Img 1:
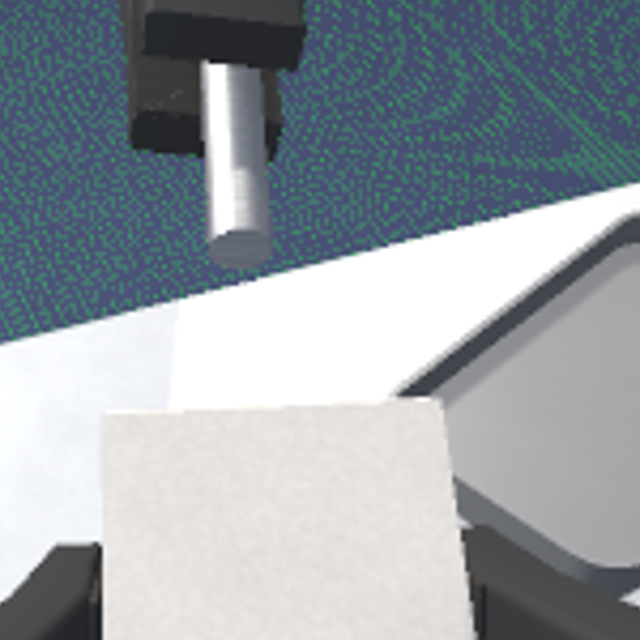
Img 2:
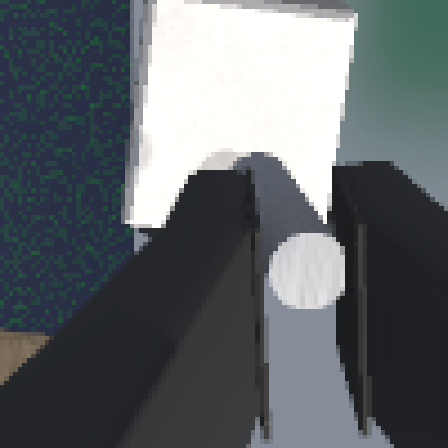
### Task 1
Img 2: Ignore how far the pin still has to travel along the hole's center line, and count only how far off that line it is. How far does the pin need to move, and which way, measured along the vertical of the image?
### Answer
5.6 mm toward the bottom
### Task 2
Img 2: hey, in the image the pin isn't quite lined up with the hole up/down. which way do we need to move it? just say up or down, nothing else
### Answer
down
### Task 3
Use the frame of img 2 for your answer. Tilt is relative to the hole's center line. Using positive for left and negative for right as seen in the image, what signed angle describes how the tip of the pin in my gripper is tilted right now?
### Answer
3.1°
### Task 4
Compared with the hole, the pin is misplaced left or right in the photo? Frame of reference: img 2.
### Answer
Right
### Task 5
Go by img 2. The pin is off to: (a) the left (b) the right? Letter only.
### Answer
b
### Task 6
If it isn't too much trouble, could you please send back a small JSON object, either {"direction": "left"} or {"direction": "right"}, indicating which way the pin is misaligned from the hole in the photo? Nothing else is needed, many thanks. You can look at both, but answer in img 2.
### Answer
{"direction": "right"}
